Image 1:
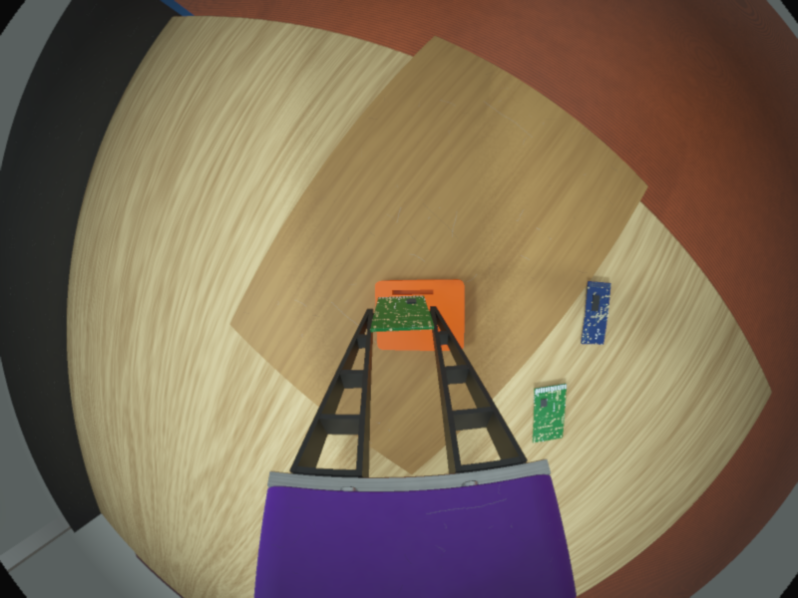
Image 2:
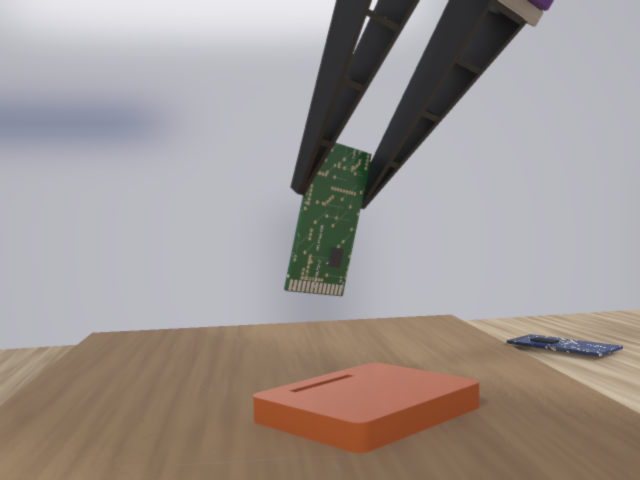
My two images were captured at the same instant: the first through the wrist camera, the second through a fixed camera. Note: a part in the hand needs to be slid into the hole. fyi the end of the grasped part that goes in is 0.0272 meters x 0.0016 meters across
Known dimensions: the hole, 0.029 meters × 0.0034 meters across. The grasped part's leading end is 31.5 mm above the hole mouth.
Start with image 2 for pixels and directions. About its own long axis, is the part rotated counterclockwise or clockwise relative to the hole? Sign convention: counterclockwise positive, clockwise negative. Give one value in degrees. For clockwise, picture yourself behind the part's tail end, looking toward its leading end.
0
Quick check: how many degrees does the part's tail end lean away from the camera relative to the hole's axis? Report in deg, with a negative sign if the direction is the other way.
1
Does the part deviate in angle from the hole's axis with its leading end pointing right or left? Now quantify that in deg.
Left, 13°
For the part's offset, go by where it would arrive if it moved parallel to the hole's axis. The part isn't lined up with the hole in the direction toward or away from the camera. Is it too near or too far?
Too near
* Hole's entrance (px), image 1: (412, 292)
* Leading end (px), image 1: (401, 297)
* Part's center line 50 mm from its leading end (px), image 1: (402, 328)
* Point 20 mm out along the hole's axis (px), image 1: (408, 295)
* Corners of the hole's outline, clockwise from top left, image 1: (391, 290), (433, 289), (433, 294), (392, 294)
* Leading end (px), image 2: (314, 293)
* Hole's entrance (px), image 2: (322, 383)
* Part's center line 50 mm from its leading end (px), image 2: (343, 150)
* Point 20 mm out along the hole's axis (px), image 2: (320, 325)
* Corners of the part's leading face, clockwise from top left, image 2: (283, 290), (339, 295), (342, 296), (286, 291)
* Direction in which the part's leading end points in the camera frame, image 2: [-0.20, 0.98, 0.03]
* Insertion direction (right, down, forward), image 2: [0.03, 1.00, 0.05]
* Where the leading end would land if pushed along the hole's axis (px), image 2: (317, 384)
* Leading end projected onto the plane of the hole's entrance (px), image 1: (408, 292)
